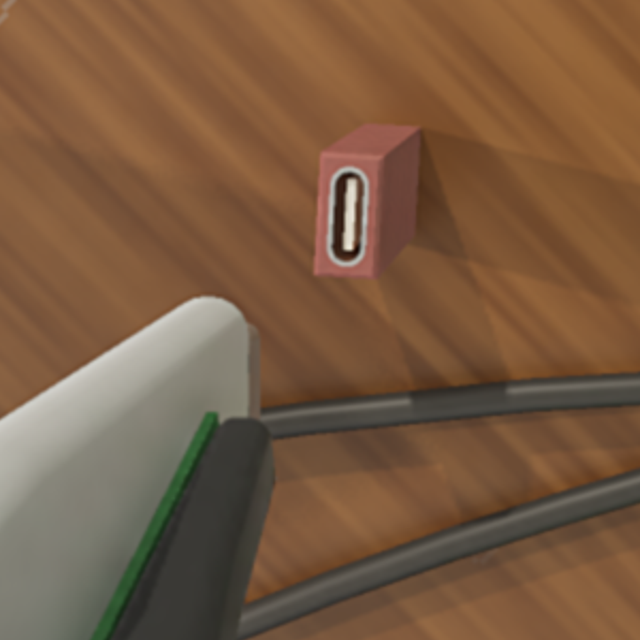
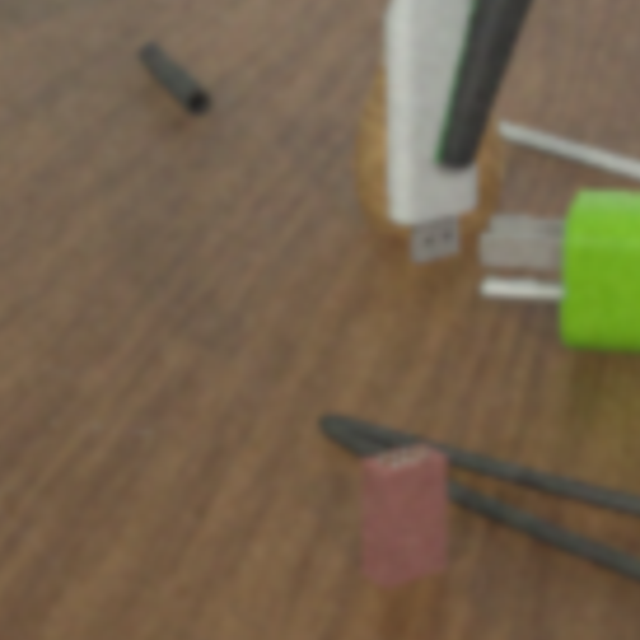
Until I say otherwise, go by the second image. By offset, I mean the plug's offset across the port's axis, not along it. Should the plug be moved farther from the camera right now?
No
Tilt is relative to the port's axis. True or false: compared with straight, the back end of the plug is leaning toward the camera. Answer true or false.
true
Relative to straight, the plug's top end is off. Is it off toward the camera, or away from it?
toward
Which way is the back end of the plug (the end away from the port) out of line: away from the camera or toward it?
Toward it
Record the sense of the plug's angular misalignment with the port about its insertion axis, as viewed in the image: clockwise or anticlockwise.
anticlockwise
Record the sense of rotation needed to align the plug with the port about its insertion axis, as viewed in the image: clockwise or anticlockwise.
clockwise
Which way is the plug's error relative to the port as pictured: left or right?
Right
